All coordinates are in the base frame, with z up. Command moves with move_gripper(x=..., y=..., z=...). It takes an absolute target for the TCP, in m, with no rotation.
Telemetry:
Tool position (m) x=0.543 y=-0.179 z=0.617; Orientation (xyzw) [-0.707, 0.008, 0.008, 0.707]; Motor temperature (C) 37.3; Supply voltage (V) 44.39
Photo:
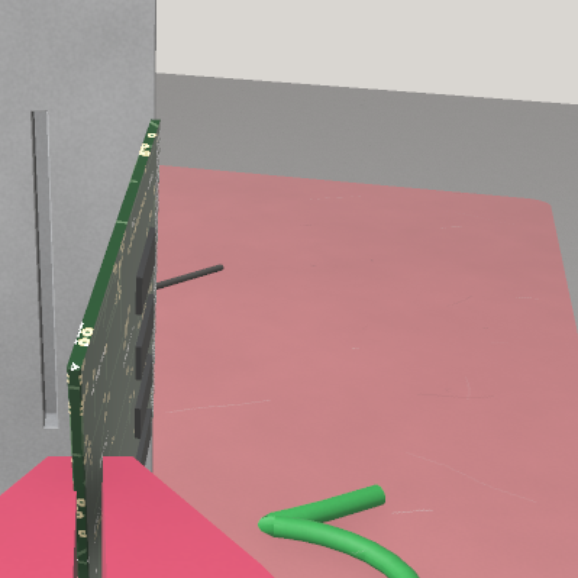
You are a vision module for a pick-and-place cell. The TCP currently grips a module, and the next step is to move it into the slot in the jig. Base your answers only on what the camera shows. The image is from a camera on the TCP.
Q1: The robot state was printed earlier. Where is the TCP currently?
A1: x=0.543 y=-0.179 z=0.617
